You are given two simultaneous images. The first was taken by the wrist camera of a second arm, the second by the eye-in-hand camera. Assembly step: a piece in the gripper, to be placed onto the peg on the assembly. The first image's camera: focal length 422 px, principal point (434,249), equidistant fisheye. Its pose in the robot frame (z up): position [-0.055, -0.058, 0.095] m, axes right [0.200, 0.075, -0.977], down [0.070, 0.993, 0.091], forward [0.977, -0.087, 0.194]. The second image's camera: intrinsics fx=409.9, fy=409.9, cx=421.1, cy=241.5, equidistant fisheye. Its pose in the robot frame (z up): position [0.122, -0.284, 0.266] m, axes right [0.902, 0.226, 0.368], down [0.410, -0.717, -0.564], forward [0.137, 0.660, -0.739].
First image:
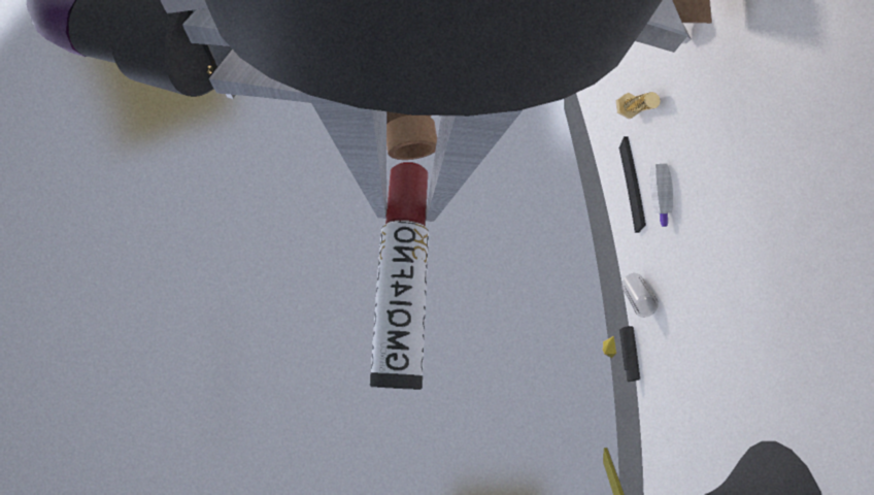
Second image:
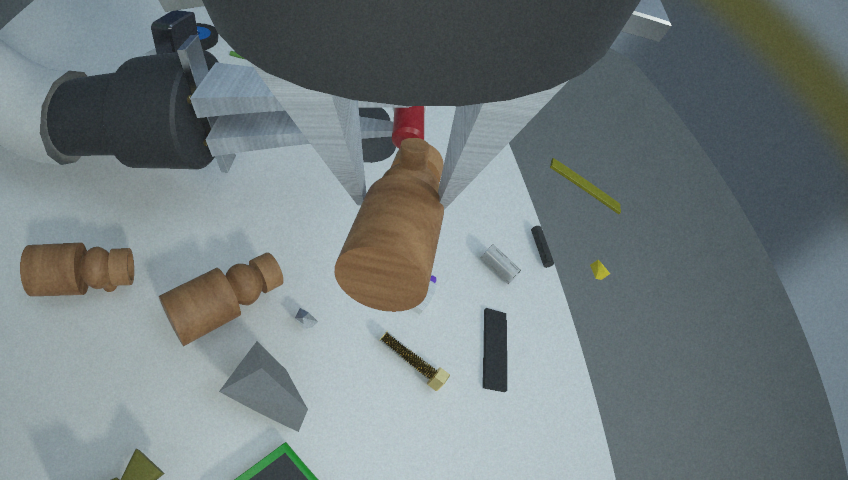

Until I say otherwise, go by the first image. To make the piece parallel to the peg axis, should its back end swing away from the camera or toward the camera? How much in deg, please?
Away, 10 degrees
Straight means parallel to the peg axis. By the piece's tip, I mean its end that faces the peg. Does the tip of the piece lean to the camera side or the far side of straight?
It leans to the far side, by 10°.
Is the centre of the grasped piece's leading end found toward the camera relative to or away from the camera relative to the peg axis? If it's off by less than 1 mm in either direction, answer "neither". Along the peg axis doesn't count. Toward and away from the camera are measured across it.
Away
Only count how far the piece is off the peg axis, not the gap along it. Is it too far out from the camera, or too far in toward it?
Too far out from the camera, 6.3 mm.
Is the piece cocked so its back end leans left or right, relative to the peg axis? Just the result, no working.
Left
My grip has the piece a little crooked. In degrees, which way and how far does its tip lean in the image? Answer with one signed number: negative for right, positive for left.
-12°
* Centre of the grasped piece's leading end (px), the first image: (413,151)
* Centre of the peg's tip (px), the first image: (409,169)
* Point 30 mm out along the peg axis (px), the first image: (413,115)
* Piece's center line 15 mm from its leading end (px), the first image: (409,122)
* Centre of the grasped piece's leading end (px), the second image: (419,162)
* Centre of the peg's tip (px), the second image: (407,141)
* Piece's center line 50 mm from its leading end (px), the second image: (397,227)
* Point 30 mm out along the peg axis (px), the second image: (405,184)
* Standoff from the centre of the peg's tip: 13.6 mm
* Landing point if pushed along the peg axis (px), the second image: (419,144)
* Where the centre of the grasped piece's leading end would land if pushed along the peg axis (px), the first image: (411,175)
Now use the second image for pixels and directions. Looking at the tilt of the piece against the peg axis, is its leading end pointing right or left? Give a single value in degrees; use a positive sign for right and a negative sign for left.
10
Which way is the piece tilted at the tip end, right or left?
Right
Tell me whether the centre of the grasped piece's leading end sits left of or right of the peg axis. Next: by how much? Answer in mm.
Right, 6.2 mm
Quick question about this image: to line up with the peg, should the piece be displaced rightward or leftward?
It should be displaced leftward.
